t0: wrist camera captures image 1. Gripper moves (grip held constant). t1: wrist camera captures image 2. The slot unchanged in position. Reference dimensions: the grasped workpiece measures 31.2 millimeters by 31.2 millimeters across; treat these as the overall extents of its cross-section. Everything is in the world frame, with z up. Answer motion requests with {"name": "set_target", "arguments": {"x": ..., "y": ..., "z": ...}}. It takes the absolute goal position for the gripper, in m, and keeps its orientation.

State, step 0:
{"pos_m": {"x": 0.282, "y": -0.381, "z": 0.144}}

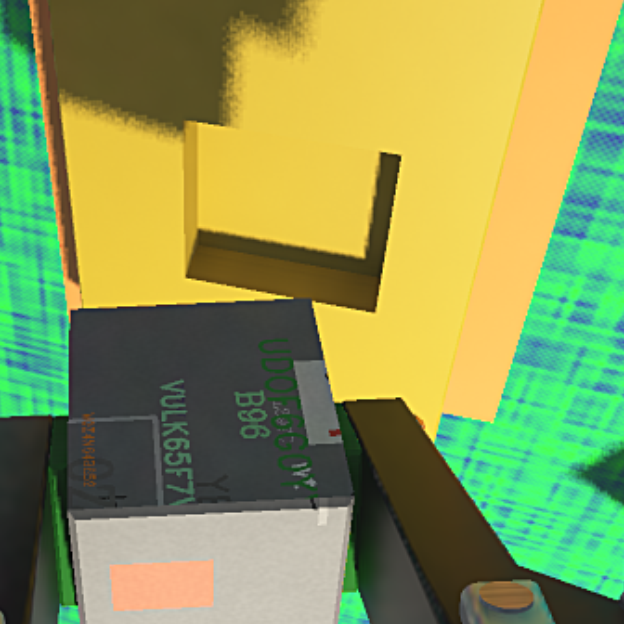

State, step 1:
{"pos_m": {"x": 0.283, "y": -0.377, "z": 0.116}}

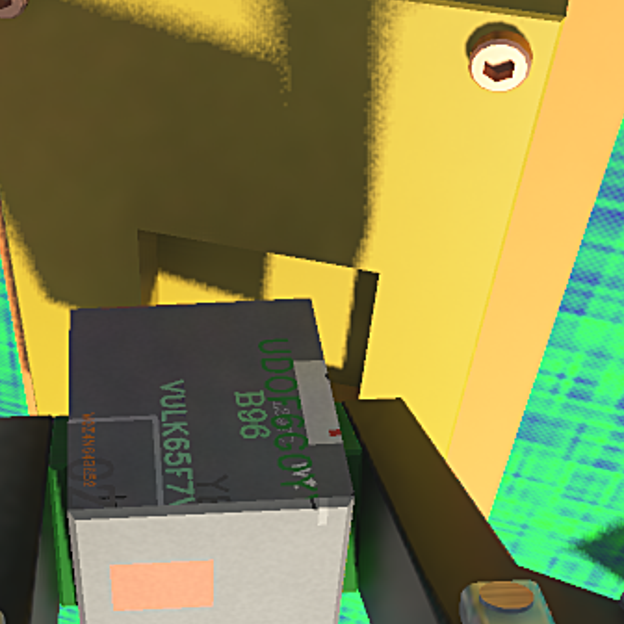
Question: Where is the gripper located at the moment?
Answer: {"x": 0.283, "y": -0.377, "z": 0.116}
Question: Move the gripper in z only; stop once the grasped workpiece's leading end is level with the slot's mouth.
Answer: {"name": "set_target", "arguments": {"x": 0.283, "y": -0.377, "z": 0.101}}
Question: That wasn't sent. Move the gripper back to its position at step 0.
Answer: {"name": "set_target", "arguments": {"x": 0.282, "y": -0.381, "z": 0.144}}
